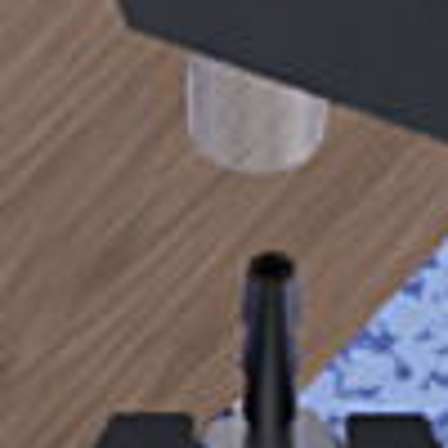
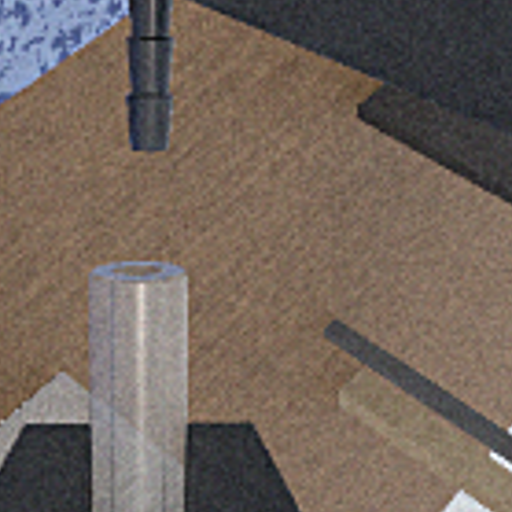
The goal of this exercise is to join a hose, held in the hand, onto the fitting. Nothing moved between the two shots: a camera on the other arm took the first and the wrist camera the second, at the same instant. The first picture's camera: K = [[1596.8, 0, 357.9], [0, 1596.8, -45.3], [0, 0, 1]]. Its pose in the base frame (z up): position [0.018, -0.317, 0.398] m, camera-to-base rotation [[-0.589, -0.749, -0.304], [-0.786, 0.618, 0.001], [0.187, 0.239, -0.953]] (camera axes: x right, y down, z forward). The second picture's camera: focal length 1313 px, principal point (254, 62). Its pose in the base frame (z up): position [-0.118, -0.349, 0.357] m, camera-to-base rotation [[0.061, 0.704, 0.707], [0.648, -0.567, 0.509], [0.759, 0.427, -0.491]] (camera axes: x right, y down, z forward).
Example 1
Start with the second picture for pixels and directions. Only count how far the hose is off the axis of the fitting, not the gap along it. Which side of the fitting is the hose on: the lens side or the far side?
the far side
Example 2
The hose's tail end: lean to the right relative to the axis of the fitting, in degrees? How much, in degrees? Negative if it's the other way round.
+1
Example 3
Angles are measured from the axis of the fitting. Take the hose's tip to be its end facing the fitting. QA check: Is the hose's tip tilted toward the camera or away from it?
The tip is tilted 2° away from the camera.
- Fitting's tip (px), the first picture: (271, 268)
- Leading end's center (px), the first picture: (256, 128)
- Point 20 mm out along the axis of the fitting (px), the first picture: (274, 49)
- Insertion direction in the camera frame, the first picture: [-0.04, 0.81, 0.59]
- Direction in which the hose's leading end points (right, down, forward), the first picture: [-0.07, 0.79, 0.61]
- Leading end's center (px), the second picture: (138, 270)
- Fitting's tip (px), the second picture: (149, 149)
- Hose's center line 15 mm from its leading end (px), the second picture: (138, 429)
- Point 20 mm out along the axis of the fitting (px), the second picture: (147, 363)
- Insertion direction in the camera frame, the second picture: [0.02, -1.00, -0.08]
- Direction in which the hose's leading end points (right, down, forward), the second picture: [0.00, -1.00, -0.04]
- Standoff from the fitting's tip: 11.7 mm
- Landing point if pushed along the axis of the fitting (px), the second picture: (139, 146)
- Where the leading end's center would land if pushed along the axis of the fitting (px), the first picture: (255, 250)
